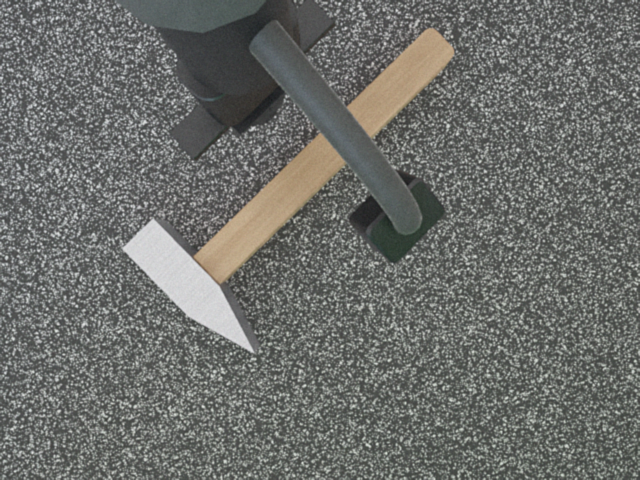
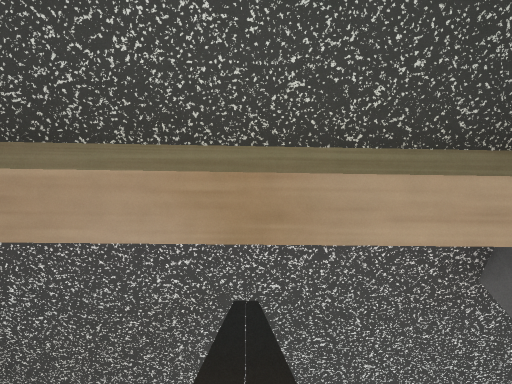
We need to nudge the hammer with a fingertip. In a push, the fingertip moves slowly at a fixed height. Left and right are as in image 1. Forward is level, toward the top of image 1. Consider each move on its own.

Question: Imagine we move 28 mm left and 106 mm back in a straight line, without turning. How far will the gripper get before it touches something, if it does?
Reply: About 63 mm

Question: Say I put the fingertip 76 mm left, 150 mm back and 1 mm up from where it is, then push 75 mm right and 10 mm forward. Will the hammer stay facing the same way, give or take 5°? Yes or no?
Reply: No

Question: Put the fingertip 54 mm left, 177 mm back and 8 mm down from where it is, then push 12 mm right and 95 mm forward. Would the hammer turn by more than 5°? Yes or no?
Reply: No
